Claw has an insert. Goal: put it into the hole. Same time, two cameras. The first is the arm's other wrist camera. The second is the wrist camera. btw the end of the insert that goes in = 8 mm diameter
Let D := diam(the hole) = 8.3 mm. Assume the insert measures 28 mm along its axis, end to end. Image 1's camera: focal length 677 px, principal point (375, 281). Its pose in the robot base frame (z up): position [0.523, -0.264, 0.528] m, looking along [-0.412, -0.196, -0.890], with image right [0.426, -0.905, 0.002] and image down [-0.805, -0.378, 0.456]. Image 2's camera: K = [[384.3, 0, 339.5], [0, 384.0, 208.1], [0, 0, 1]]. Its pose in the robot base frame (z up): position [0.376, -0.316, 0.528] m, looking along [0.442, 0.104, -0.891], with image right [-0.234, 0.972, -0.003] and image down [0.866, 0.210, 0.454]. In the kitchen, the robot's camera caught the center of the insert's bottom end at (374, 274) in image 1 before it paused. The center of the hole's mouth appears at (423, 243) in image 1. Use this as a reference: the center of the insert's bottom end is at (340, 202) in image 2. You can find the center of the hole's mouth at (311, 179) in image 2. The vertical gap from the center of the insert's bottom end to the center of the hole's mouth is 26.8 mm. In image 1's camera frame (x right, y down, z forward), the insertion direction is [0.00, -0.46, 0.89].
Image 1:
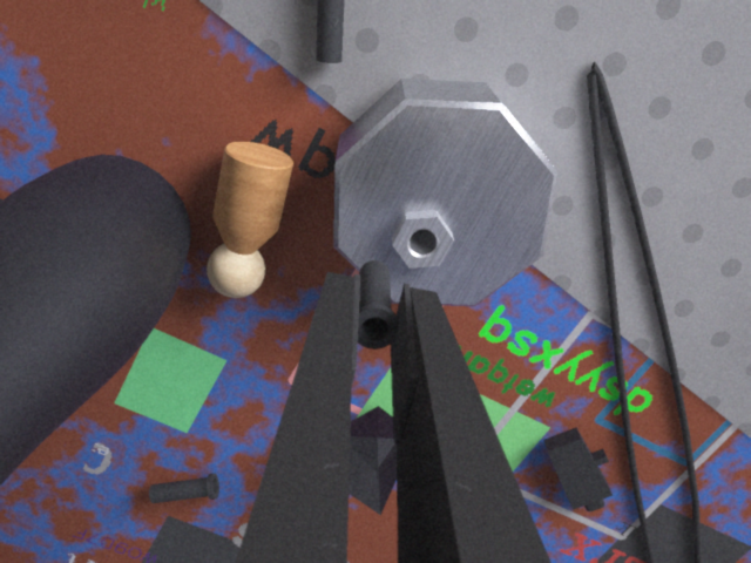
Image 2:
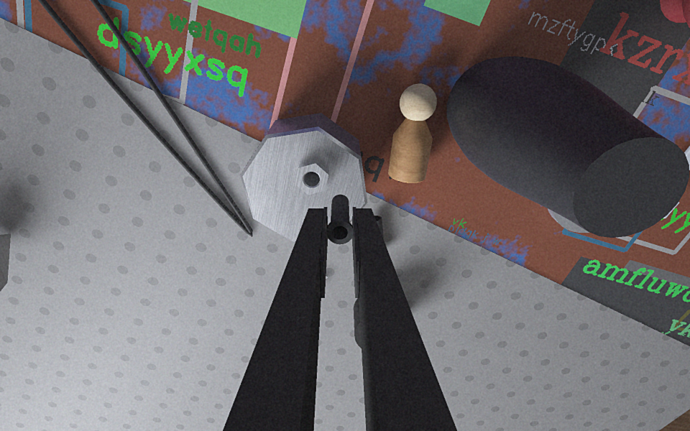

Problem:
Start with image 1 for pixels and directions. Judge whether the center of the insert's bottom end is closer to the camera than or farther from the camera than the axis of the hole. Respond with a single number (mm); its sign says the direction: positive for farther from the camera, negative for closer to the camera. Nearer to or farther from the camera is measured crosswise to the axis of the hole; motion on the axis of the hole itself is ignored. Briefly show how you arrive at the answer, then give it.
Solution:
Image 1: tip at (374, 274), hole at (423, 243)
Image 2: tip at (340, 202), hole at (311, 179)
Let g be the gap along the axis, d the offset away from image 1's camera, and s the offset to the right in image 1
s ≈ -14.2 mm
In image 1 it looks 5.9 mm out along the axis: 0.41 g + 0.91 d + 0.08 s = 5.9
In image 2 it looks 7.9 mm out along the axis: 0.39 g - 0.81 d + 0.43 s = 7.9
Solving: g = 26.8 mm, d = -4.4 mm
Final answer: -4.4
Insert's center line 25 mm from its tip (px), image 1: (374, 323)
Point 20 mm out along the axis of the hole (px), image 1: (428, 273)
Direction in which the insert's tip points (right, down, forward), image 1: [-0.01, -0.46, 0.89]
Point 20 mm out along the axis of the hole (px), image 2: (308, 195)
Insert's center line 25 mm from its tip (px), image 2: (339, 229)
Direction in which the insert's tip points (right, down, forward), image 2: [0.01, -0.45, 0.89]
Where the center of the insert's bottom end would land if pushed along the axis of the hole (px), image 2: (340, 179)
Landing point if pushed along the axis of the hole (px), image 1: (374, 233)
